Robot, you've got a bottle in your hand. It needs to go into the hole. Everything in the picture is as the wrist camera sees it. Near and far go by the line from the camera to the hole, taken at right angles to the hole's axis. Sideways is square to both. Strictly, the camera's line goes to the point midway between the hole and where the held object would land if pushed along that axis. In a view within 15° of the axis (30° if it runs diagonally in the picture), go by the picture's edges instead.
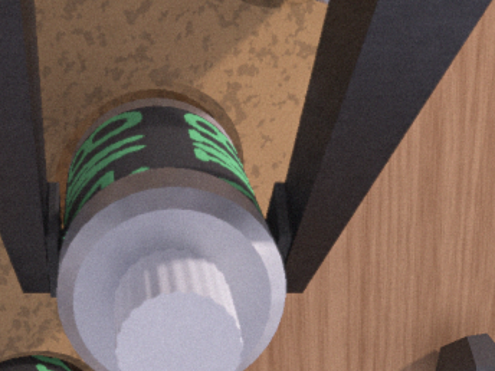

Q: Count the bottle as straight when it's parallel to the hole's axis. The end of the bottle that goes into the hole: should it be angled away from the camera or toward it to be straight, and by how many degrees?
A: Toward the camera, 16°

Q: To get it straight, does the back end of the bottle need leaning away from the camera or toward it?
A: Away from the camera

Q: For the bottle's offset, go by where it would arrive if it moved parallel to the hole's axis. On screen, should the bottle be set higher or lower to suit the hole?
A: lower

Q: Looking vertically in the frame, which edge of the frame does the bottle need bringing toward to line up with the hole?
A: The bottom edge

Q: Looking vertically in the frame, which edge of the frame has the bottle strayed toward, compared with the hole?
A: The top edge

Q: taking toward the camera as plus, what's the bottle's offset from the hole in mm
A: +3.5 mm

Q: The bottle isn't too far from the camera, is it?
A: No, it isn't.

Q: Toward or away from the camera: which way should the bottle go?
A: Away from the camera
